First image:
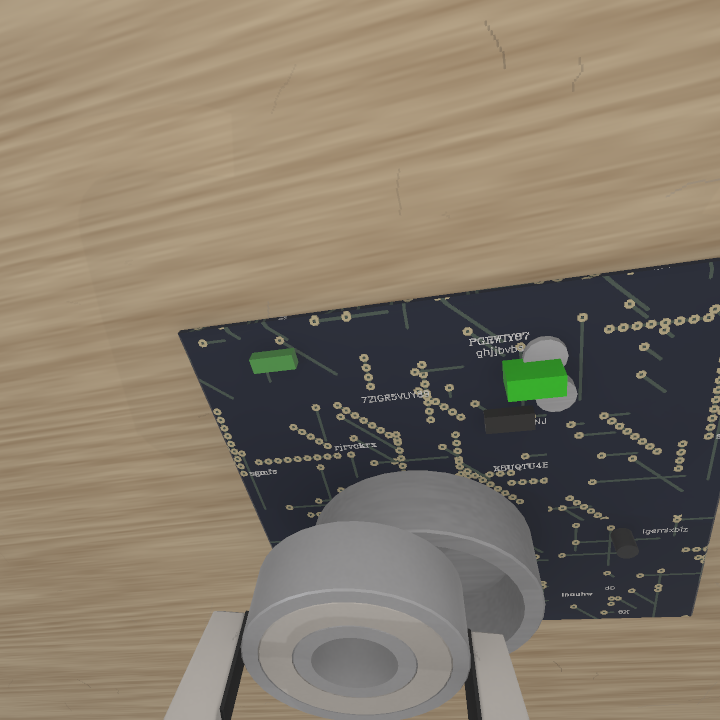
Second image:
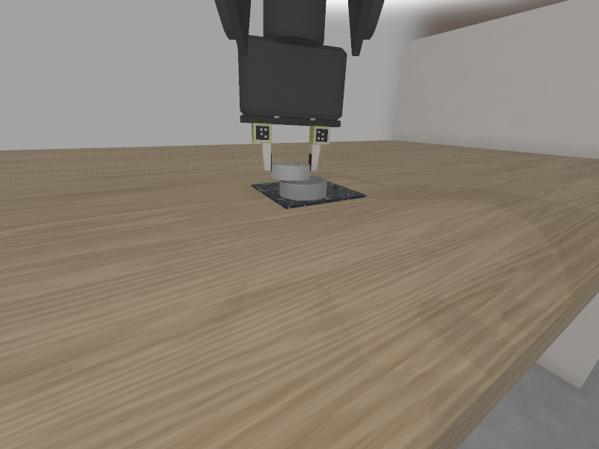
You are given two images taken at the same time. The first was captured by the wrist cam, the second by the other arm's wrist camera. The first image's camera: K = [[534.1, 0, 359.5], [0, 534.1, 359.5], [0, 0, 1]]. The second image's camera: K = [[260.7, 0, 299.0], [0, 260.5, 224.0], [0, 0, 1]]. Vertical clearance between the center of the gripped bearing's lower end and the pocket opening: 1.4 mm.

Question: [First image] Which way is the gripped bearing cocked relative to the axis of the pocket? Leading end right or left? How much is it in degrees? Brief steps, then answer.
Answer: Leading end at (359, 593)
10 mm back along its center line: (355, 642)
If it were straight, that would be at (354, 643)
The difference has a component of 1.7 px right
At about 5.54 px/mm, that's 1.7 / 5.54 = 0.3 mm
Its back end leans asin(0.3 / 10) = 2° that way, so its leading end points left
So: Left, 2°

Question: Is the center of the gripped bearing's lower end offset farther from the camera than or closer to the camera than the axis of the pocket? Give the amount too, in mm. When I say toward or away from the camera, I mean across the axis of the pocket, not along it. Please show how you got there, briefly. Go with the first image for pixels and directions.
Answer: The first image: leading end at (359, 593), pocket at (421, 609)
The second image: leading end at (290, 177), pocket at (303, 179)
Let g be the gap along the axis, d the offset away from the first image's camera, and s the offset to the right in the first image
s ≈ -12.4 mm
In the first image it looks -2.5 mm out along the axis: 0.85 g + 0.52 d + 0.03 s = -2.5
In the second image it looks 1.7 mm out along the axis: 0.98 g - 0.2 d + 0.07 s = 1.7
Solving: g = 1.3 mm, d = -6.3 mm
So: Closer, 6.3 mm

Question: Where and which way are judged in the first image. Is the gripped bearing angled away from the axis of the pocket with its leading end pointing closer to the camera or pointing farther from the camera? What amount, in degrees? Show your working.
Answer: If it were straight, the gripped bearing would be seen about 57° from end-on
It's seen about 54° from end-on
Its back end leans 57 - 54 = 3° closer to the camera, so its leading end points farther from the camera
So: Farther, 3°
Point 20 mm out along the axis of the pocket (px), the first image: (421, 719)
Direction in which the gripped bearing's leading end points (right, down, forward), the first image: [0.06, -0.51, 0.86]
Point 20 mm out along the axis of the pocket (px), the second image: (303, 159)
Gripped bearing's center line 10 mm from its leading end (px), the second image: (290, 167)
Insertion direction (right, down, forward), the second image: [-0.02, 0.93, 0.37]
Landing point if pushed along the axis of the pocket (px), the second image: (289, 179)
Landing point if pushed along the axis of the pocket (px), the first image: (359, 586)
